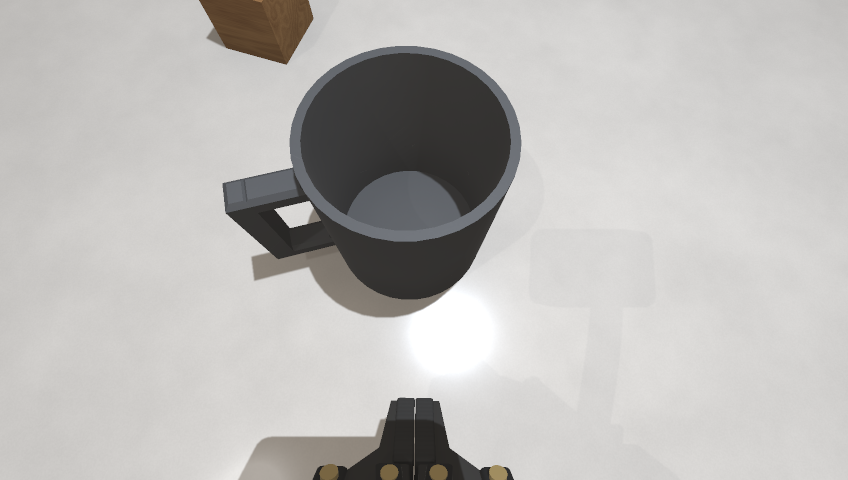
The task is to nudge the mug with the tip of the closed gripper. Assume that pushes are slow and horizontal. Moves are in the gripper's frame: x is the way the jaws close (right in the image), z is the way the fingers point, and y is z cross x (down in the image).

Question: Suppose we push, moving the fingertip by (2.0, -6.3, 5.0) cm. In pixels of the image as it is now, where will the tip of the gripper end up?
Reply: (466, 200)

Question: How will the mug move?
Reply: It slides, and turns counterclockwise by about 30° (seen from above).

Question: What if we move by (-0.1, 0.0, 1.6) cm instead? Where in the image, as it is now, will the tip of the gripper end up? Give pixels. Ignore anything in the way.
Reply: (413, 385)

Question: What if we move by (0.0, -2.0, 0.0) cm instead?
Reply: (415, 366)

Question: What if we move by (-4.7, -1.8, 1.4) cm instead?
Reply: (281, 346)

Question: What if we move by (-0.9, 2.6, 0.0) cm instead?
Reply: (387, 477)

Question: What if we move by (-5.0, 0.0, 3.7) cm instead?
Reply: (297, 351)

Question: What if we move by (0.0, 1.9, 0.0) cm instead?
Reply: (414, 461)
